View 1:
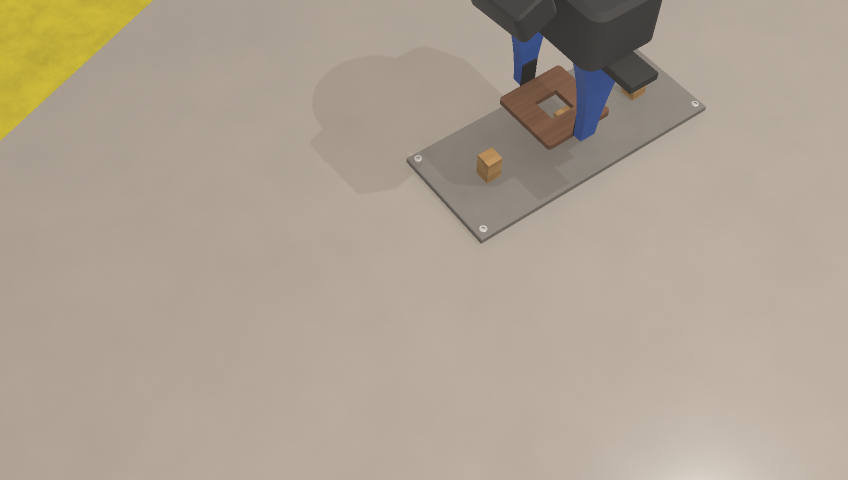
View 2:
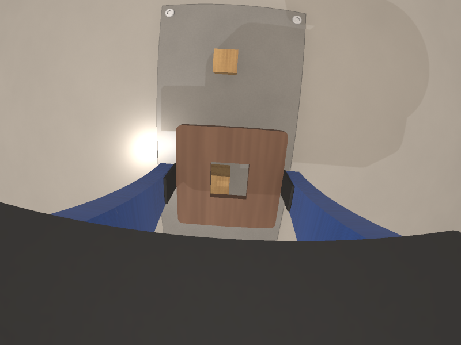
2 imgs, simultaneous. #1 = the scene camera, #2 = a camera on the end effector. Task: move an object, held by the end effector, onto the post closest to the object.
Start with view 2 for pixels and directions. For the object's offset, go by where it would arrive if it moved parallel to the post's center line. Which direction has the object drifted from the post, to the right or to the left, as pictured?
It has drifted to the right.

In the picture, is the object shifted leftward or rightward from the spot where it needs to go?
It's shifted rightward.

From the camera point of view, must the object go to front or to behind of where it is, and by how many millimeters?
To behind, 6.9 mm
